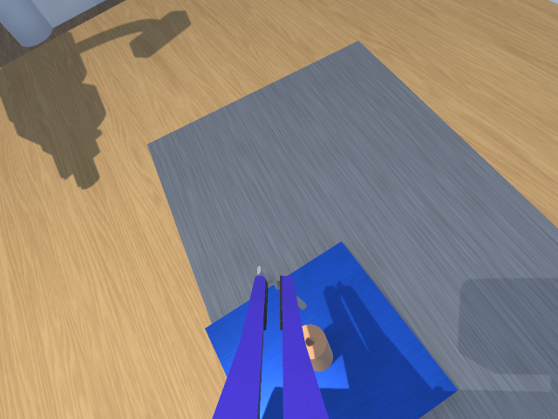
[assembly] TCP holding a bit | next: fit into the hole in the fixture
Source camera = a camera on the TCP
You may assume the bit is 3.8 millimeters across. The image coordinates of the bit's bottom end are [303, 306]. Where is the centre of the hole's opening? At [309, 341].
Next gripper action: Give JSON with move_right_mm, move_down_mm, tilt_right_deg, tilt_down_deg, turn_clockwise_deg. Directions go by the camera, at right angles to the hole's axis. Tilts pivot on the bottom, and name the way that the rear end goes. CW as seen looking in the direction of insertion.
{"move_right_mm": 1.4, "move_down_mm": 16.2, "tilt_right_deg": 12, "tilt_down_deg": 1, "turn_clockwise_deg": 0}
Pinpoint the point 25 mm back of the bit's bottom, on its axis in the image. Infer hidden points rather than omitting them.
[286, 292]
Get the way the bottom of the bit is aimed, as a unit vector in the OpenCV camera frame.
[0.39, 0.47, 0.79]
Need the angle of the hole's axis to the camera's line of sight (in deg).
12.7
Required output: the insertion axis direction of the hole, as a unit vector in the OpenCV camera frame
[0.19, 0.50, 0.85]
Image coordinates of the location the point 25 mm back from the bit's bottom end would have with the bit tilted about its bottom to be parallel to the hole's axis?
[296, 291]
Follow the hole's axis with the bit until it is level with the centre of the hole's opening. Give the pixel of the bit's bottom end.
[305, 311]
